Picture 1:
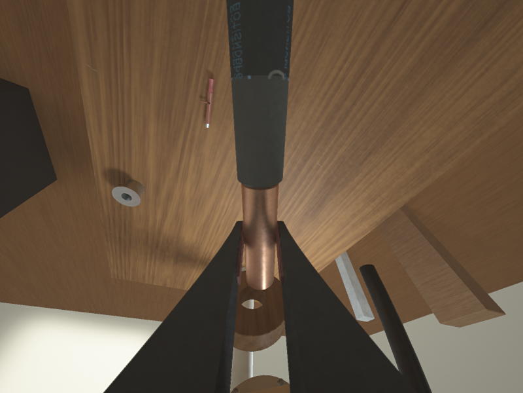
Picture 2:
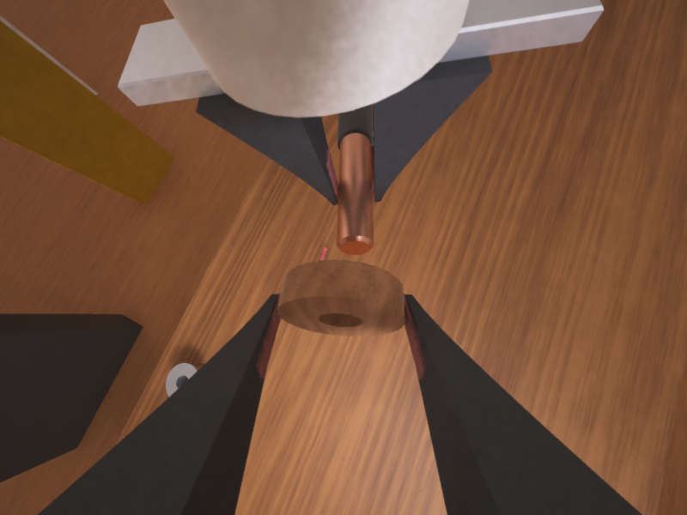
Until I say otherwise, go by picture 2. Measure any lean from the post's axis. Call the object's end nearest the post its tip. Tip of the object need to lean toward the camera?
Yes
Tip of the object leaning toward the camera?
No
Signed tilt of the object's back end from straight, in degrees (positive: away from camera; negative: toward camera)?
-6°
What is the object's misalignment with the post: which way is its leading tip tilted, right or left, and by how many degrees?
Right, 3 degrees
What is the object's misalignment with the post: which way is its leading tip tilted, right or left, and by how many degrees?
Right, 3 degrees
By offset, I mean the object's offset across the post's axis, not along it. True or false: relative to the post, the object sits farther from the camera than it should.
True
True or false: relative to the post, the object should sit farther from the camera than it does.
False
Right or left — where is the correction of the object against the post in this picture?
Right
